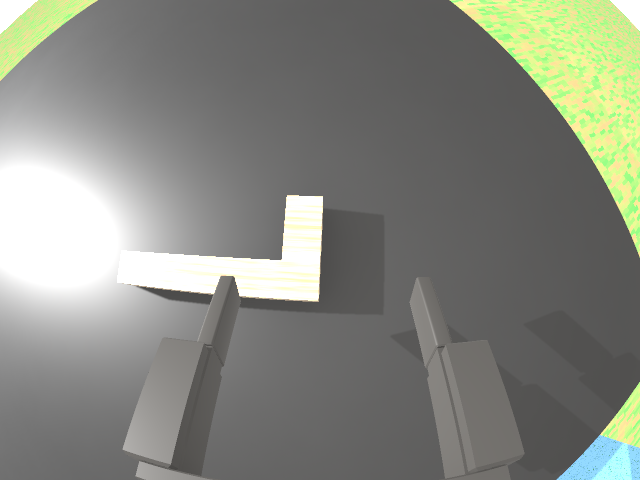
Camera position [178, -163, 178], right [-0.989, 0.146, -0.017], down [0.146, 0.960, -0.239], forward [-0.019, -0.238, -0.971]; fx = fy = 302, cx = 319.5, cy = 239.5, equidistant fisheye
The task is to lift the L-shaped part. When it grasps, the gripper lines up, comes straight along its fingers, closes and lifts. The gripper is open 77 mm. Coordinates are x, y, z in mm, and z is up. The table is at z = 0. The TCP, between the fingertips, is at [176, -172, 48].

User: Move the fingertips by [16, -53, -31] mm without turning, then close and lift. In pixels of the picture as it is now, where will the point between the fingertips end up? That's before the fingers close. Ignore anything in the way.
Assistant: [283, 206]

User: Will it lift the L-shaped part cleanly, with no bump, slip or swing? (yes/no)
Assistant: yes
